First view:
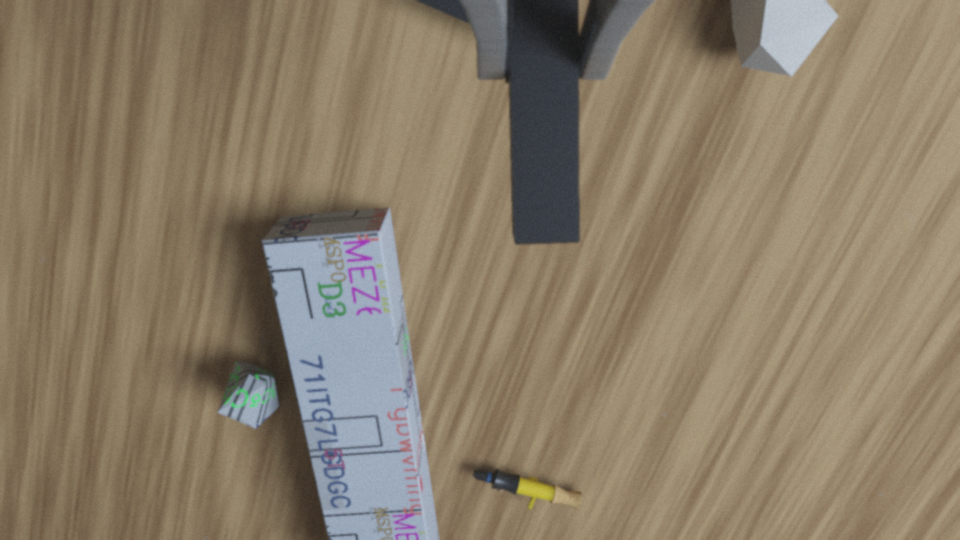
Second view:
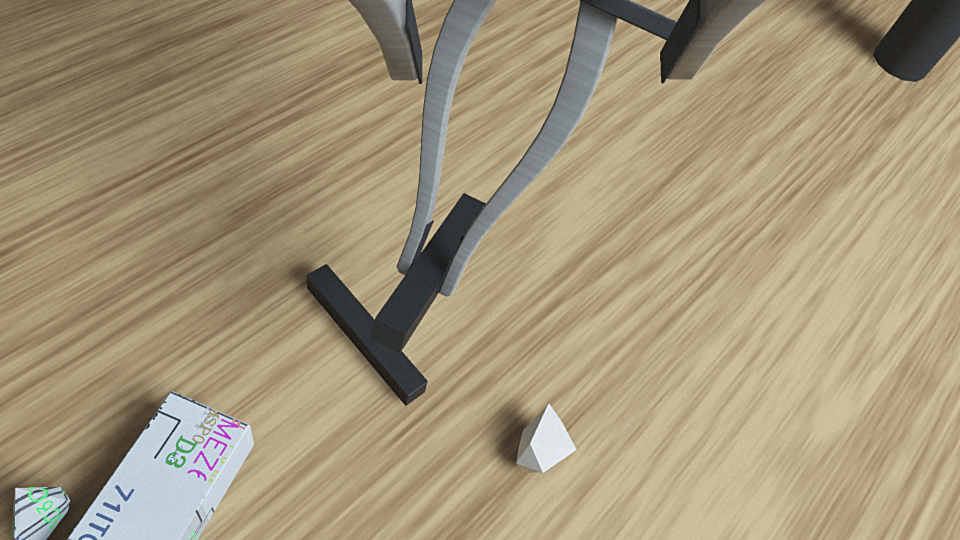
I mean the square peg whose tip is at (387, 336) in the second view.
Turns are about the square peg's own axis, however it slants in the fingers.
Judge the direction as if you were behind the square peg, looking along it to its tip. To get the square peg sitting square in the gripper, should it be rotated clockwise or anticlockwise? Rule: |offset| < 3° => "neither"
neither
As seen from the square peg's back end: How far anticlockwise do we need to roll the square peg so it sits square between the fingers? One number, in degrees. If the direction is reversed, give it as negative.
0
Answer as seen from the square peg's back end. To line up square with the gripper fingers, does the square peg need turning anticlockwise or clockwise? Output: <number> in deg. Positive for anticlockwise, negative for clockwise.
0
